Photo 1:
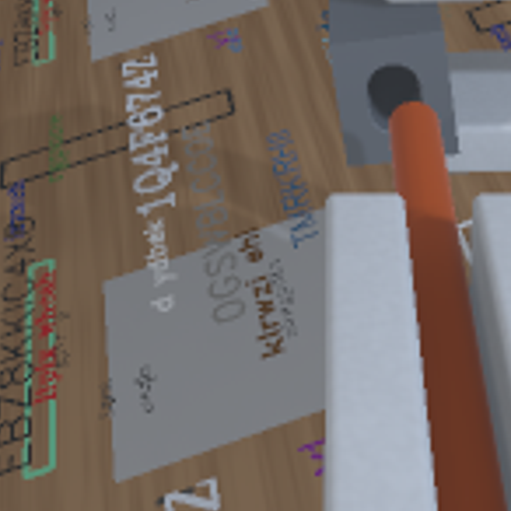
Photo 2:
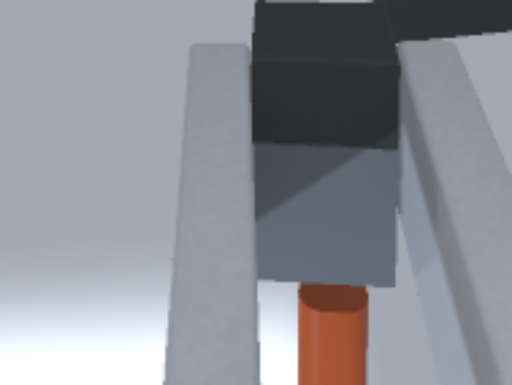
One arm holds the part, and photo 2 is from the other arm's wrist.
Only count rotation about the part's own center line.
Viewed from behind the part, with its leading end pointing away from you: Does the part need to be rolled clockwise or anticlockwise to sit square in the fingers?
clockwise
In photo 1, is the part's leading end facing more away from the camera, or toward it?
away
